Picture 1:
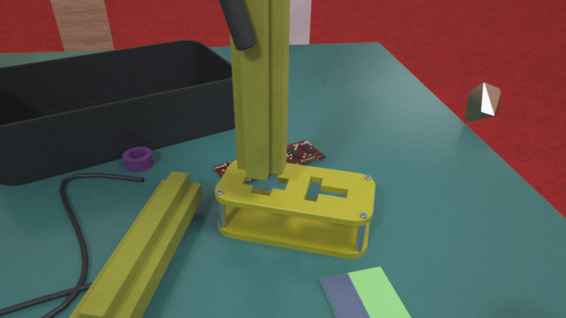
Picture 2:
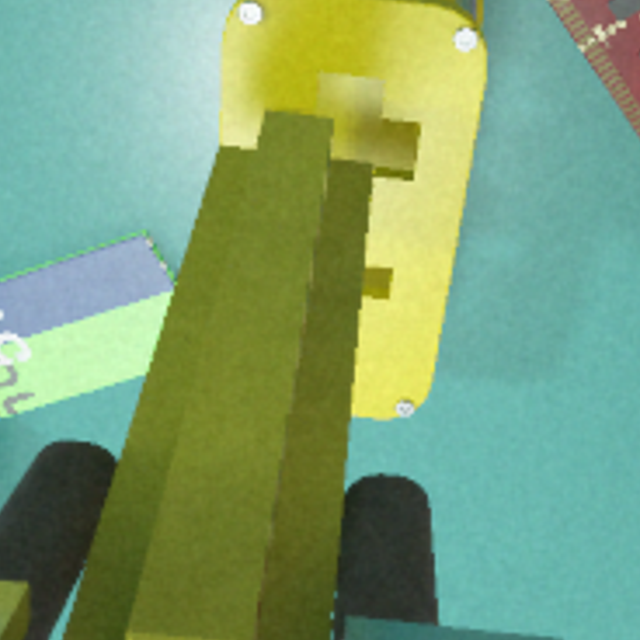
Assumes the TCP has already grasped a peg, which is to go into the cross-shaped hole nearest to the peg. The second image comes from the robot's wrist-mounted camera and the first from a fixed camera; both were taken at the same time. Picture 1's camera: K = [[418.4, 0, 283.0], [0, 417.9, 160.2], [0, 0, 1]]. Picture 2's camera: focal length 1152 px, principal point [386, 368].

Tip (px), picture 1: [262, 167]
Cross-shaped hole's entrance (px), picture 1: [265, 181]
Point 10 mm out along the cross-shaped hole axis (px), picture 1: [265, 169]
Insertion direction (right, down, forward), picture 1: [-0.01, 0.84, 0.55]
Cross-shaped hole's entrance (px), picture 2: [345, 144]
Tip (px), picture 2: [295, 180]
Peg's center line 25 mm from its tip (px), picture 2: [281, 250]
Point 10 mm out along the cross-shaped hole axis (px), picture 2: [341, 167]
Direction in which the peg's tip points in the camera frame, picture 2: [0.04, -0.62, 0.78]
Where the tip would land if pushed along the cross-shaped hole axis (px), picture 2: [303, 139]
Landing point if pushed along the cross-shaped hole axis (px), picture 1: [262, 188]
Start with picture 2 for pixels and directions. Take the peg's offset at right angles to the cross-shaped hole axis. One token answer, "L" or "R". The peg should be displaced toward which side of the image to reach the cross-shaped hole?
R
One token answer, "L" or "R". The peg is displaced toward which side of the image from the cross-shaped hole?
L
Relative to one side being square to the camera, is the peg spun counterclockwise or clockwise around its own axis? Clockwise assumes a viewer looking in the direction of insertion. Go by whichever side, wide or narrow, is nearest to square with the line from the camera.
Counterclockwise
